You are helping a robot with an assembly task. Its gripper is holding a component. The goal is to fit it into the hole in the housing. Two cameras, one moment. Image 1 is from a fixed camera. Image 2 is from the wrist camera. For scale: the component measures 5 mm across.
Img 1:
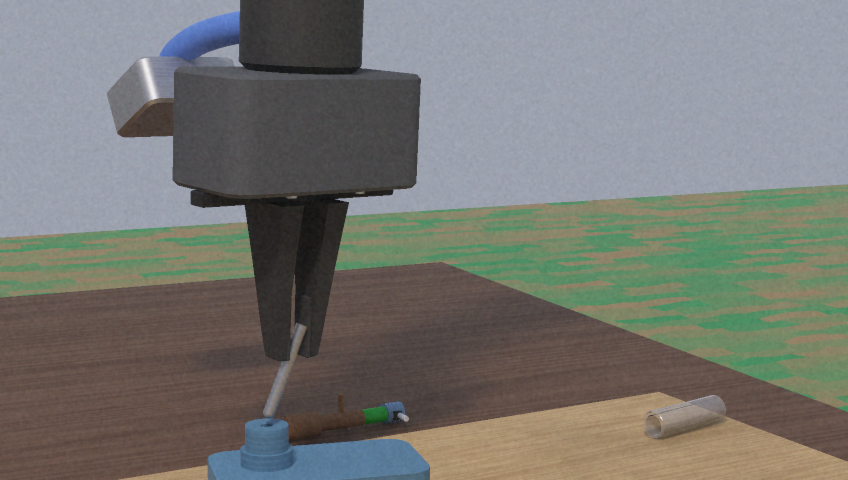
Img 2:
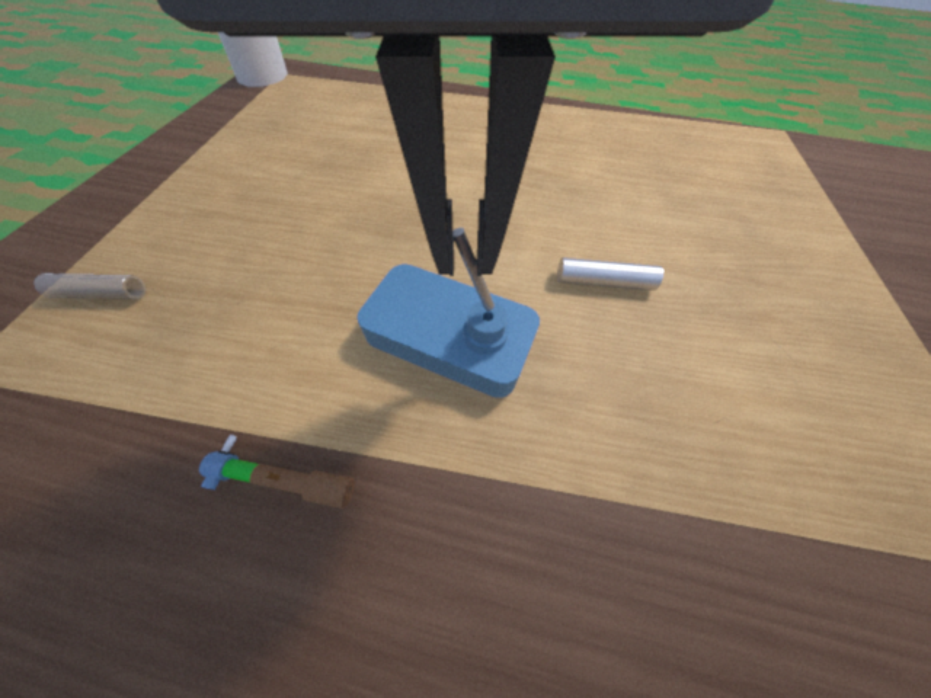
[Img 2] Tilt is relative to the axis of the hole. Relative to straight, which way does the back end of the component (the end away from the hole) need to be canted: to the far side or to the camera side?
Camera side

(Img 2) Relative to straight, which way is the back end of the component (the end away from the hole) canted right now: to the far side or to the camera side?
Far side

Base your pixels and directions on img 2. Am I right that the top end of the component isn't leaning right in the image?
Yes

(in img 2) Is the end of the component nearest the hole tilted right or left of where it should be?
right

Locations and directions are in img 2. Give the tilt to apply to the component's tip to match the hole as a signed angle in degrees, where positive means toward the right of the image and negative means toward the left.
-22°

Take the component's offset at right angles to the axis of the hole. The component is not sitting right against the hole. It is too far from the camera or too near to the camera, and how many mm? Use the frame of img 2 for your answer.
Too far from the camera, by 1.6 mm.

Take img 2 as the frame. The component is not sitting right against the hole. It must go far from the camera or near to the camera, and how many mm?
Near to the camera, by 1.6 mm.

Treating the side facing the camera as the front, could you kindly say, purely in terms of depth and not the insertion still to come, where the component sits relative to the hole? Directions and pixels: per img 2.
Behind it
